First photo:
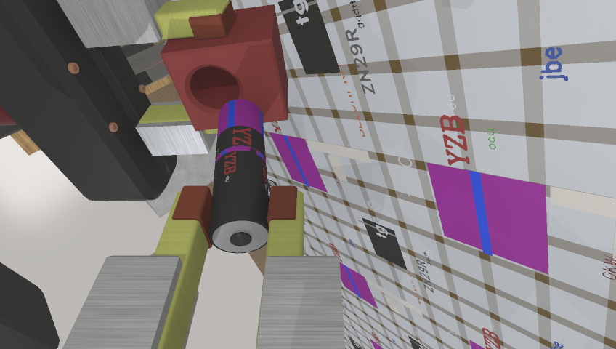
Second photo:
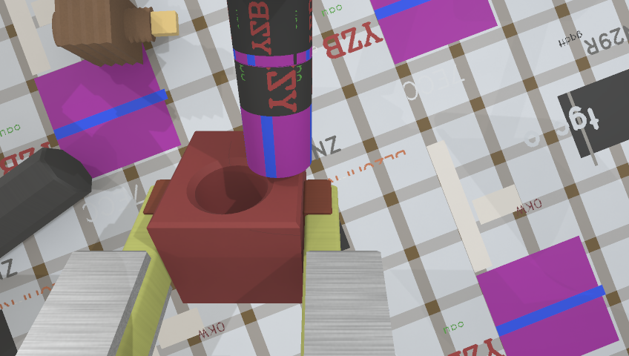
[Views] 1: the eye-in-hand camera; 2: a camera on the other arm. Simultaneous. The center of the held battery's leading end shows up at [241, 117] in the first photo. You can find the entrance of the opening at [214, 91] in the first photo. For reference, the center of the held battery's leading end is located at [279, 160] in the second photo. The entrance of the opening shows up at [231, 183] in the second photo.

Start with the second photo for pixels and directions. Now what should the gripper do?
Swing the held battery's tail end 5° towards the camera, pivoting on its leading end. Move the held battery 16.3 mm left and 5.3 mm towards the camera. Then guide it straight in.
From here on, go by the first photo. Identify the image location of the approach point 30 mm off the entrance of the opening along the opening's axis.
[203, 131]
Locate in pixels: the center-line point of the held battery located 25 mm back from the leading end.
[241, 150]
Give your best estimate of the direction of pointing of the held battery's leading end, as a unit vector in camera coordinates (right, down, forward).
[-0.14, -0.71, 0.69]
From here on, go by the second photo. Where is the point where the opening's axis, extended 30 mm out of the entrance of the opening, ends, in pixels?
[211, 95]
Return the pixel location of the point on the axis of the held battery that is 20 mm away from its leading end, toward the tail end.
[276, 102]
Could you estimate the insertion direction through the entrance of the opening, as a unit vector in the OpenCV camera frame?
[0.00, 0.76, 0.65]
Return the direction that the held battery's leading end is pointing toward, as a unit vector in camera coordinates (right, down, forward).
[-0.01, 0.82, 0.57]
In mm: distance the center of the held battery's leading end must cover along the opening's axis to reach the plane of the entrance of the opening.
2.1 mm
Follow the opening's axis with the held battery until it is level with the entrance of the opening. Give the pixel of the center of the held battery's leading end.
[280, 165]
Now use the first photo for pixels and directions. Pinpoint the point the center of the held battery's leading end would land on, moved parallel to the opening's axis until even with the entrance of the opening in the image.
[241, 114]
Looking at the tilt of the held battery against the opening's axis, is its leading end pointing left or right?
Left
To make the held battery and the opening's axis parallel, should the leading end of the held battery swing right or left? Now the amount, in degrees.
5° right
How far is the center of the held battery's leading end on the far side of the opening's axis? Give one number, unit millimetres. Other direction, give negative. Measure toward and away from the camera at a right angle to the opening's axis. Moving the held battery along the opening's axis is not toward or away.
9.3
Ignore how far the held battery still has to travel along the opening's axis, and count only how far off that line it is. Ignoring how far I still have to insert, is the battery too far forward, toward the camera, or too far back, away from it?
It's too far back.
